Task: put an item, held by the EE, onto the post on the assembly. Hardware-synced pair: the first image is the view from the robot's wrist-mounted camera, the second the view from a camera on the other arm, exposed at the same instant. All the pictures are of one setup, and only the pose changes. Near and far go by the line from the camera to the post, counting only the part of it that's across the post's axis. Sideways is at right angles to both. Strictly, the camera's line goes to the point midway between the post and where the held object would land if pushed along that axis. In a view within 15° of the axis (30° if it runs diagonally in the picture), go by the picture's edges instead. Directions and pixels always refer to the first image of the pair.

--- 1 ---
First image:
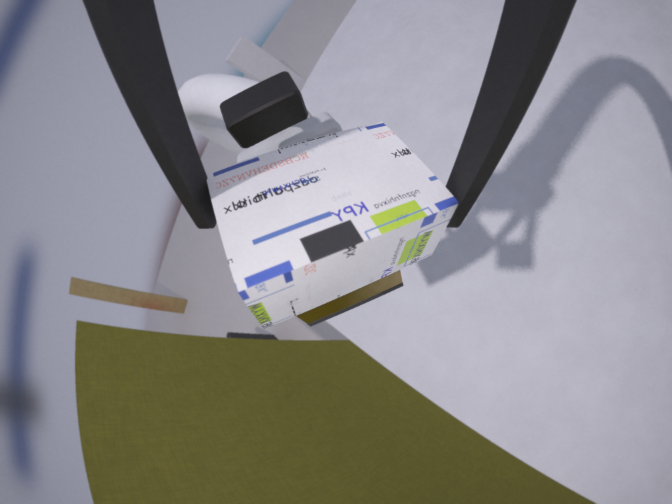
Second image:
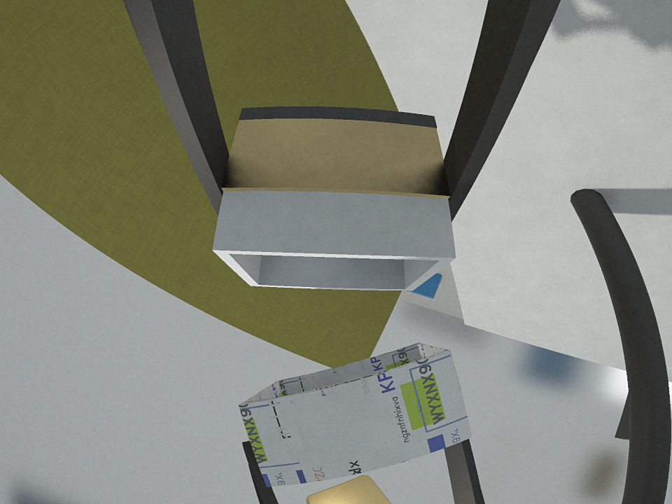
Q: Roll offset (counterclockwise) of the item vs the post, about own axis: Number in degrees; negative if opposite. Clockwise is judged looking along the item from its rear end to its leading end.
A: 6.7
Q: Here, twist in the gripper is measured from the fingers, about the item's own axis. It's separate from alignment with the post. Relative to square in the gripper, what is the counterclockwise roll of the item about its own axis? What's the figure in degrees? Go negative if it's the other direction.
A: 24.7
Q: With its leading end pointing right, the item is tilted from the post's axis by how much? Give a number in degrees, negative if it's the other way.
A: -16.1
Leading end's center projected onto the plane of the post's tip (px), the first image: (346, 273)

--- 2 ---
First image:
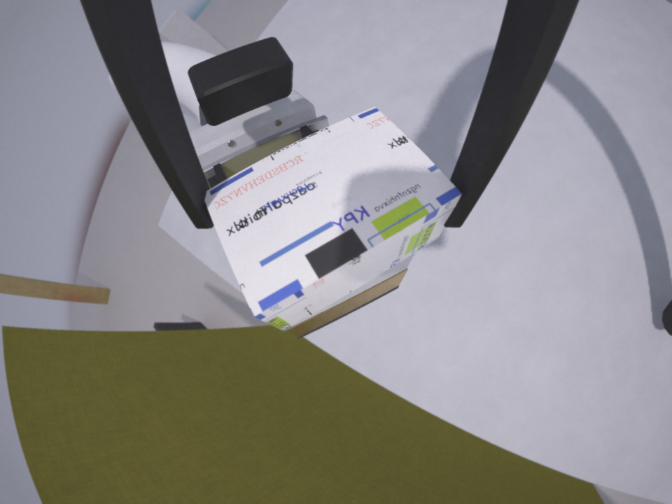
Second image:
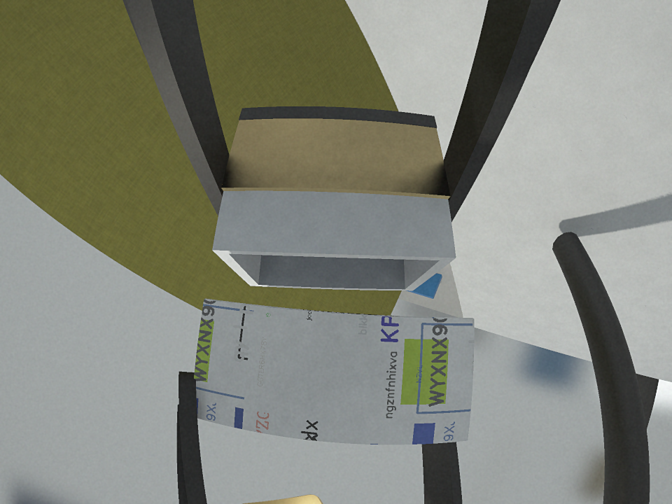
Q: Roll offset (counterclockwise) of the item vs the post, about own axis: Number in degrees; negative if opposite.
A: 3.5
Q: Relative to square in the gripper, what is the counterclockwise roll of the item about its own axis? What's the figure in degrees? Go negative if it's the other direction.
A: 29.7
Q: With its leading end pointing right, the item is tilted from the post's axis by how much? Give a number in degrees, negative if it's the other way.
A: 3.0
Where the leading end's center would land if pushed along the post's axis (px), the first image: (335, 250)

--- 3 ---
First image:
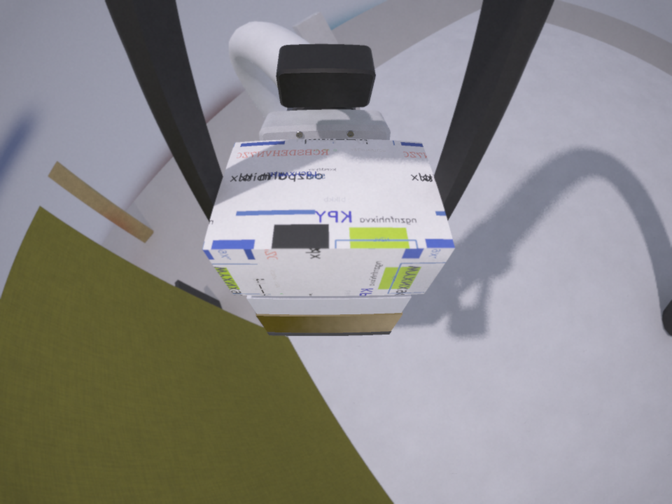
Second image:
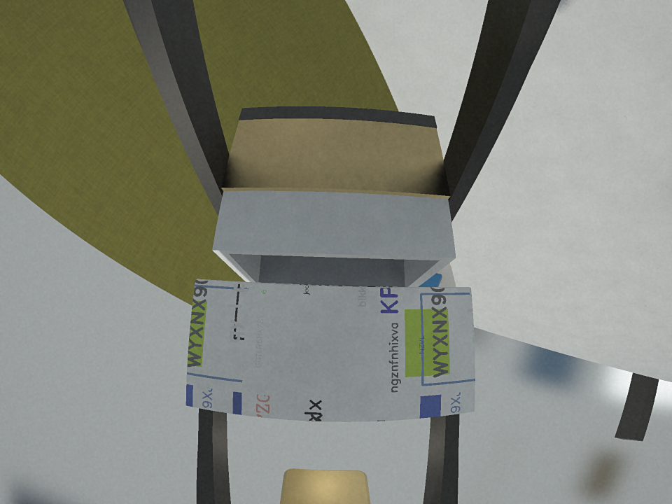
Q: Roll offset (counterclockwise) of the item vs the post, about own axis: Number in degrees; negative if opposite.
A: 0.0
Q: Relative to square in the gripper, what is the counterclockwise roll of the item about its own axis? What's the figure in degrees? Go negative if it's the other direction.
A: 0.0
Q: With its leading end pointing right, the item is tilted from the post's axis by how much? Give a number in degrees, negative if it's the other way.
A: 0.0
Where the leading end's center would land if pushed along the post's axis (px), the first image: (328, 252)

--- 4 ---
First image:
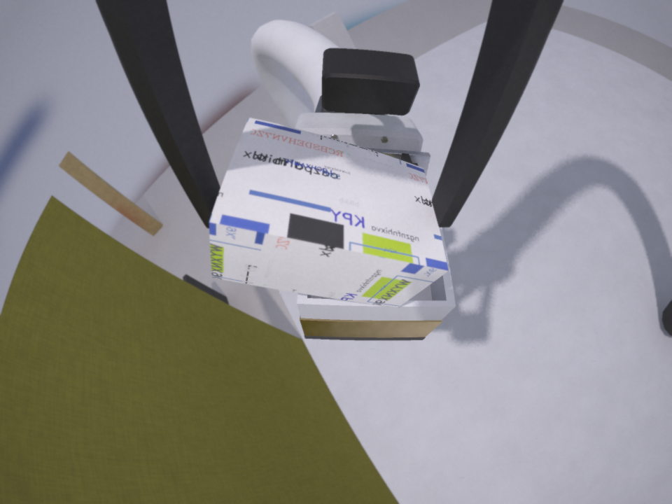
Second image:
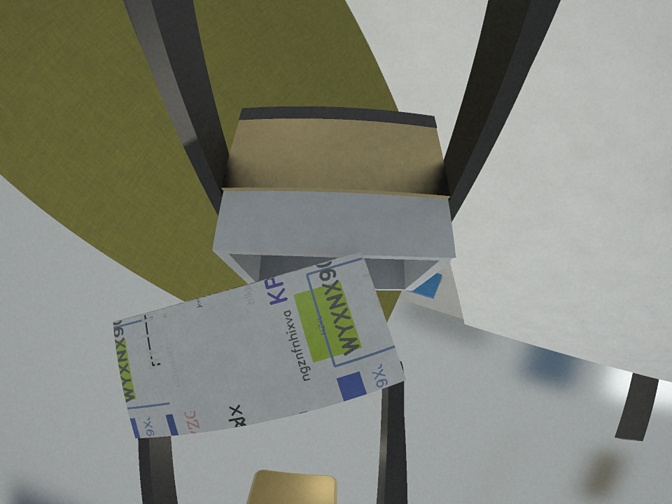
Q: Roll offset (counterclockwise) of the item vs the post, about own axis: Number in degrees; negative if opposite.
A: 0.9
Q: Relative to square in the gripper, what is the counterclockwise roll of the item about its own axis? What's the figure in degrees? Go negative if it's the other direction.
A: -1.7
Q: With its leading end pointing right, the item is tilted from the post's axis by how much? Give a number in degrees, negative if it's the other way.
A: -18.4
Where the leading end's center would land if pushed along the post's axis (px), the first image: (315, 255)

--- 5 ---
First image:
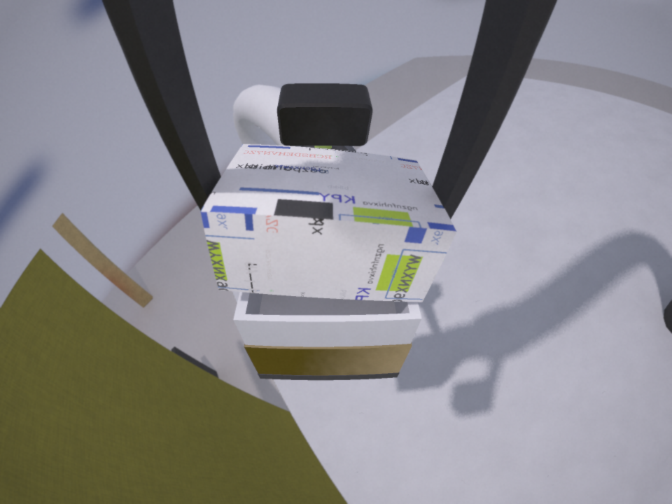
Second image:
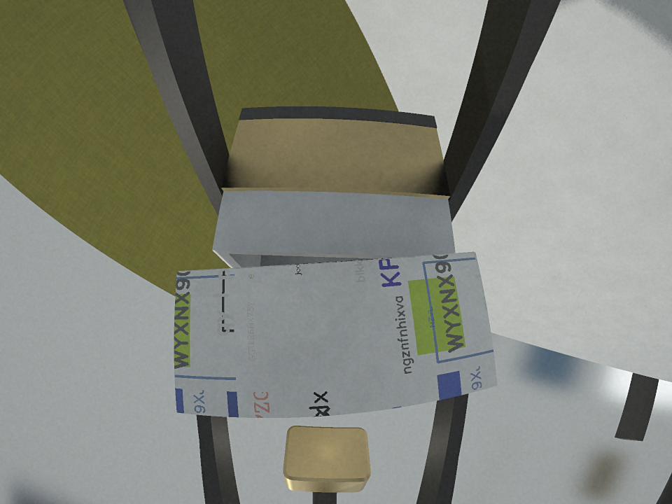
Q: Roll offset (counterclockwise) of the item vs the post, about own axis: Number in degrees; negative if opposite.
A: 0.0
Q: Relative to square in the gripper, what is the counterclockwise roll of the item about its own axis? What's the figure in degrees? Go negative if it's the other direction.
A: 0.1
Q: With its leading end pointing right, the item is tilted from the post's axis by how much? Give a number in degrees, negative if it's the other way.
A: -5.9
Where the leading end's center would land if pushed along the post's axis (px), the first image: (323, 260)
